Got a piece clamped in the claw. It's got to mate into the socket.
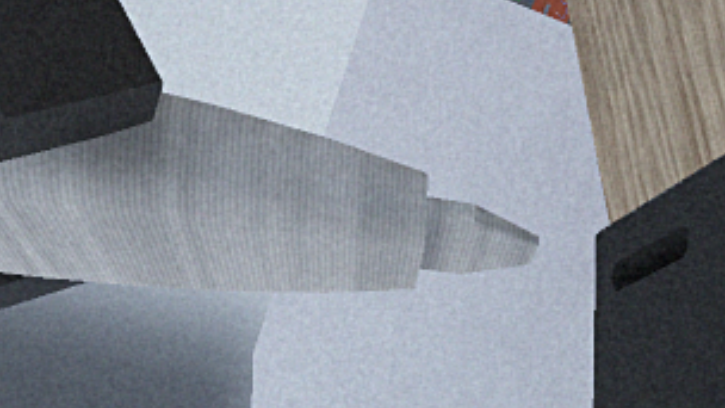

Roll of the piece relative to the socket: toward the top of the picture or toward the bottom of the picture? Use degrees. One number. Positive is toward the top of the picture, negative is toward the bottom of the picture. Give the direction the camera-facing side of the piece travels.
2.0

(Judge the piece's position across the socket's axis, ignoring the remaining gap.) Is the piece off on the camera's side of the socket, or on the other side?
the other side

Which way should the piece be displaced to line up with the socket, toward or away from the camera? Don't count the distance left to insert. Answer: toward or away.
toward

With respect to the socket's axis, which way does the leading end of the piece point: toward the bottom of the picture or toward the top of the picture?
Up

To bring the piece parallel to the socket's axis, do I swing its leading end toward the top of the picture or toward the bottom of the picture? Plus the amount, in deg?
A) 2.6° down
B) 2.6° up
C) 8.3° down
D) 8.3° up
A

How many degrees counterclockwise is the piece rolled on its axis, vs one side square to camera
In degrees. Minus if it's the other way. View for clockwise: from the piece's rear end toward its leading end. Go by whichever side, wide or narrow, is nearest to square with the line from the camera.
19.4

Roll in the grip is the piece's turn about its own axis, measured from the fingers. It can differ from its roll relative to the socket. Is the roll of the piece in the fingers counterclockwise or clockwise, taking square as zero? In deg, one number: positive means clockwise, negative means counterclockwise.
4.2

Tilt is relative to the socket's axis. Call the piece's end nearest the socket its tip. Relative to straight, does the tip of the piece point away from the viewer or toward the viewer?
toward

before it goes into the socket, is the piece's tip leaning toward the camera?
yes

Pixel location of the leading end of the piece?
(534, 250)

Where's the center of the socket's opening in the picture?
(648, 260)

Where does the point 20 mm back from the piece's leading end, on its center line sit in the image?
(274, 213)

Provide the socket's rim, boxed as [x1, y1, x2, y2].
[612, 222, 688, 293]

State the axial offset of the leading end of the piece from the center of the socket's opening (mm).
6.9

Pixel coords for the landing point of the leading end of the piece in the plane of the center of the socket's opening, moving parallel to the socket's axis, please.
(609, 265)
